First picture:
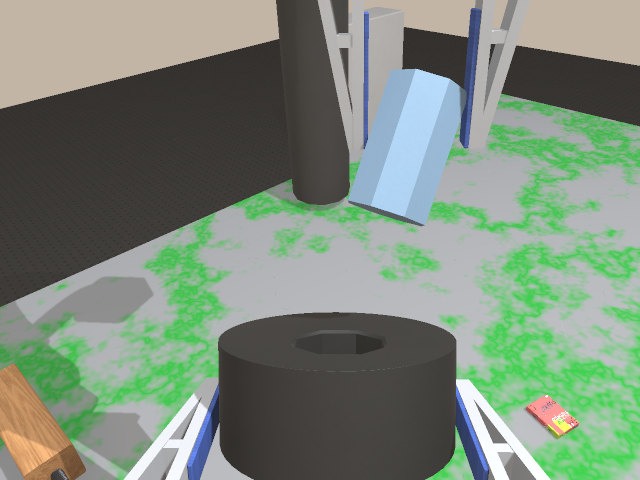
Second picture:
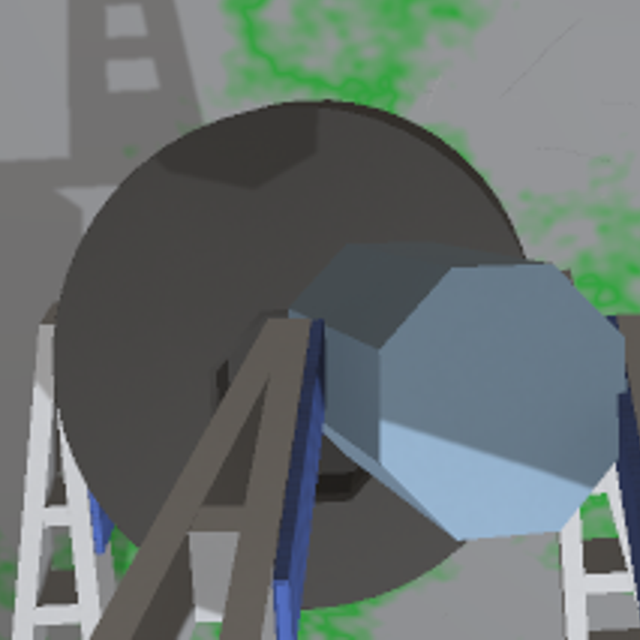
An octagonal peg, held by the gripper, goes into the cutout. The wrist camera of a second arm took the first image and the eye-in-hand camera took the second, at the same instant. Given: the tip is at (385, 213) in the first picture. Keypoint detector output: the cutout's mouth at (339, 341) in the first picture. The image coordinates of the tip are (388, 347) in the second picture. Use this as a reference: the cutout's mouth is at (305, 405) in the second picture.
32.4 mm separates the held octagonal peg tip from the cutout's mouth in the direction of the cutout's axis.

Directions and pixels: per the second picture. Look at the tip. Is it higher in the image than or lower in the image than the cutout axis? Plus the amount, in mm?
Higher, 13 mm
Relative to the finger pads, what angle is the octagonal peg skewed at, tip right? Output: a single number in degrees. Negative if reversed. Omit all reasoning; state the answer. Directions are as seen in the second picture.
-18
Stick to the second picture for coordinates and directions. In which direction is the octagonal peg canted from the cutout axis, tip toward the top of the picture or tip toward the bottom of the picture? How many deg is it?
Down, 4°
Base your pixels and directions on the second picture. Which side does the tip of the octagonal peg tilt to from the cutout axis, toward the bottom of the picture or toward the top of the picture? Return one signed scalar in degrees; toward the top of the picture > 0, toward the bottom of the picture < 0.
-4
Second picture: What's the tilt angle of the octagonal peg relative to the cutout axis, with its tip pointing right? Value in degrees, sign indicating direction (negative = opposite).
-18
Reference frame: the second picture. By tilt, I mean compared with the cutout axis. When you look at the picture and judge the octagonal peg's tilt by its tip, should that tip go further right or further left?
The tip should go further right.
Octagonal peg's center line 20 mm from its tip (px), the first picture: (408, 144)
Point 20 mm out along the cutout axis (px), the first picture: (339, 263)
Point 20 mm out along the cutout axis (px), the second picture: (288, 445)
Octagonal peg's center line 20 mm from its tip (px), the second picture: (445, 372)
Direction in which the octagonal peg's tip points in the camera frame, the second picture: [-0.28, 0.15, 0.95]
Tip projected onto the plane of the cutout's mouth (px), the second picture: (400, 298)
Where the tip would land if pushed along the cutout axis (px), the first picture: (384, 329)
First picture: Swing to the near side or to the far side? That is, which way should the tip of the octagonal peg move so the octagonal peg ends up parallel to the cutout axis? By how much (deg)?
Far side, 4°
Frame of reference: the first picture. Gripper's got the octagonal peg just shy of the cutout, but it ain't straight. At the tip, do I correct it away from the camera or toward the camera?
Away
